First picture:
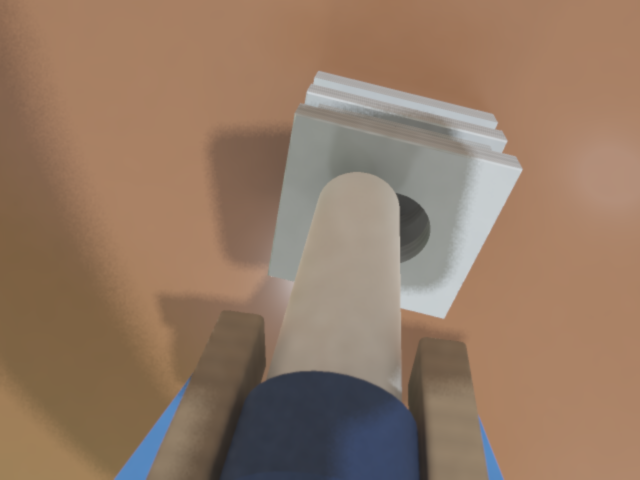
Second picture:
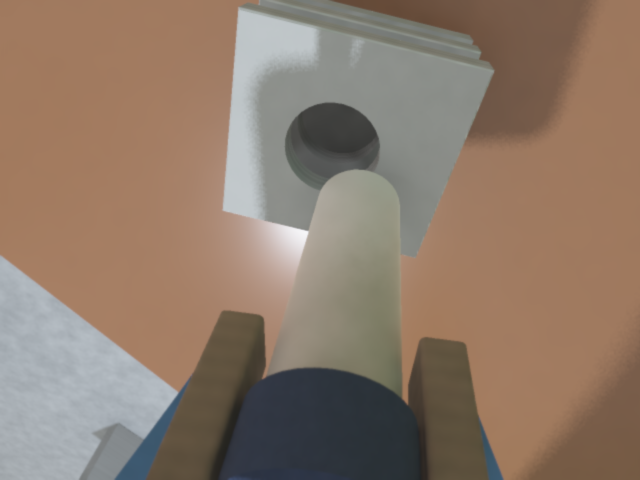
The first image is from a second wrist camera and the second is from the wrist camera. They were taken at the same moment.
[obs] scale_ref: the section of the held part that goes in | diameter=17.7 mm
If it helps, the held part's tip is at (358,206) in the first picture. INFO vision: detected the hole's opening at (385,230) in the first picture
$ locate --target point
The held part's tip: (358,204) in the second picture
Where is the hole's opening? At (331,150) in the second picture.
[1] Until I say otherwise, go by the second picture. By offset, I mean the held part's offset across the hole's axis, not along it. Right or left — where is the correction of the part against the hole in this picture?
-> Left

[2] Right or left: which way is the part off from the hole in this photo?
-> It's off to the right.

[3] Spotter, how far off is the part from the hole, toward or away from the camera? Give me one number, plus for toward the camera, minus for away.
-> -8.5 mm

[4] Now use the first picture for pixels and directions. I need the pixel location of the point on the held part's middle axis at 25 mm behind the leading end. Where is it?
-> (348,280)

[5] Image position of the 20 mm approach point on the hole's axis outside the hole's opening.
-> (384,284)

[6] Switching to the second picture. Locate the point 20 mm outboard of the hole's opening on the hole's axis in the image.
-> (318,194)

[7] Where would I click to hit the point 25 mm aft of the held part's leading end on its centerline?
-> (348,278)

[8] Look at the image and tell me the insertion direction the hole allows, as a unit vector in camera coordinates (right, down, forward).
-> [0.14, -0.57, 0.81]

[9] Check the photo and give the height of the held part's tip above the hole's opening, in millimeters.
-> 6.1

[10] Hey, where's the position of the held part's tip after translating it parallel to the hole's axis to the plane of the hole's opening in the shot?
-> (360,191)

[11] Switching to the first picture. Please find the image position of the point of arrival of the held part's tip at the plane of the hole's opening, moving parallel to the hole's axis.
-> (360,193)

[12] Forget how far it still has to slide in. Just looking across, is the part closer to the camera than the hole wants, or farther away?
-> closer
